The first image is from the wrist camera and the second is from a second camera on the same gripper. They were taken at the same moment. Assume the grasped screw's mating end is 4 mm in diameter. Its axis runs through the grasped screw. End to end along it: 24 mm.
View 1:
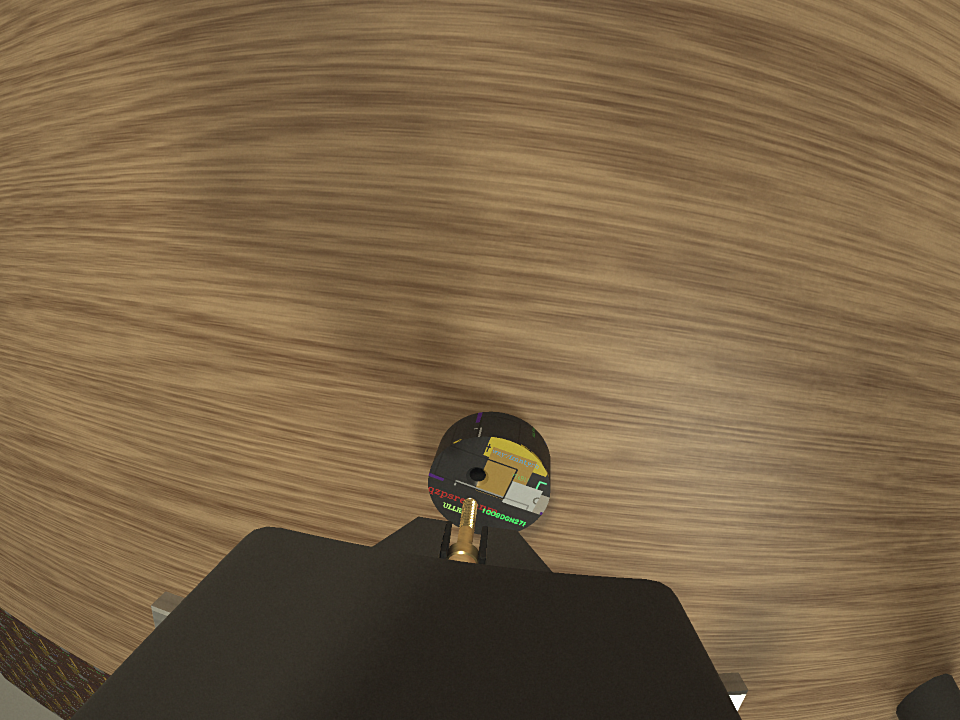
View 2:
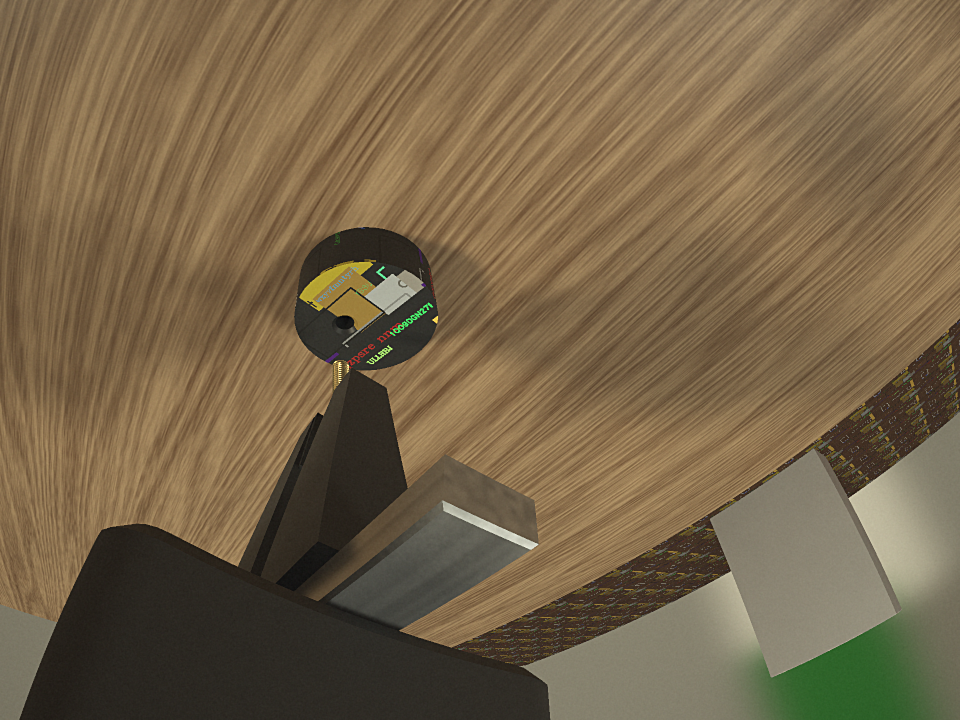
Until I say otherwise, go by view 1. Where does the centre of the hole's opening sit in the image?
[477, 476]

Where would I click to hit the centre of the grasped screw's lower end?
[470, 503]

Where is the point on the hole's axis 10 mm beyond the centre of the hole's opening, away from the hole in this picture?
[473, 496]

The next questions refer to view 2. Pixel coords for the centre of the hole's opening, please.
[344, 324]

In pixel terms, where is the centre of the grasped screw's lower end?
[340, 365]

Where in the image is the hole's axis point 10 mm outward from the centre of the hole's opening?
[344, 352]

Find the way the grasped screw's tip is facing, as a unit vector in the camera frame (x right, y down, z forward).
[-0.20, -0.68, 0.70]

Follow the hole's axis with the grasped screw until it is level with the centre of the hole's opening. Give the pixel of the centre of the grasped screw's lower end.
[341, 324]

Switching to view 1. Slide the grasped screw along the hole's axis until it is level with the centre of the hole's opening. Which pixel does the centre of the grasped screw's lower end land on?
[476, 474]

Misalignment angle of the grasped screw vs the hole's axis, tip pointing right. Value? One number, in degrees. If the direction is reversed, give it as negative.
-3

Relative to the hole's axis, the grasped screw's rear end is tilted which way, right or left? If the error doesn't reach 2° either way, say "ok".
Right

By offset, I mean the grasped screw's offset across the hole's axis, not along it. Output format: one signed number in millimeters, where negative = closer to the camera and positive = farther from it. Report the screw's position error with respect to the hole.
-1

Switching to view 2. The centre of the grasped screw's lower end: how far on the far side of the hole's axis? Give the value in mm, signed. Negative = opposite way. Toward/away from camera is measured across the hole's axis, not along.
0

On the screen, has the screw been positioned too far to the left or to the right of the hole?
It has been positioned too far to the left.

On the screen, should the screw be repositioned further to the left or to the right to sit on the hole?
It should be repositioned further to the right.
